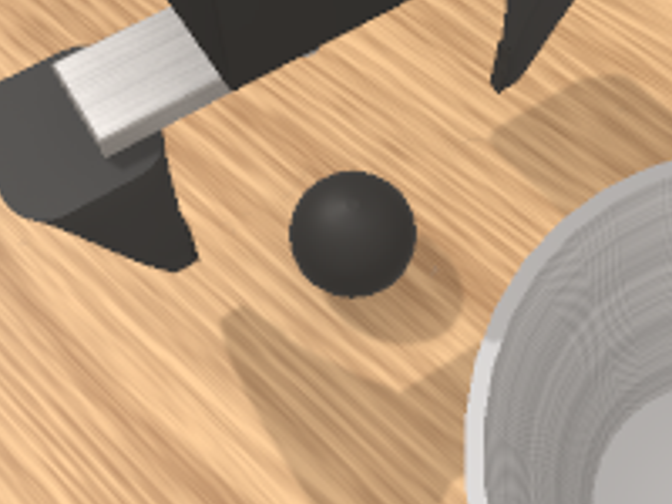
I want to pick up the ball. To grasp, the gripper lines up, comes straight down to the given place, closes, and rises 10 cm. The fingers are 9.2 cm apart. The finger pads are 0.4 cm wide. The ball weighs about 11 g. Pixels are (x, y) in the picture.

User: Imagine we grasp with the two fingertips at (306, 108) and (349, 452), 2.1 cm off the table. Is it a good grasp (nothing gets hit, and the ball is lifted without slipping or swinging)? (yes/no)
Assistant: no
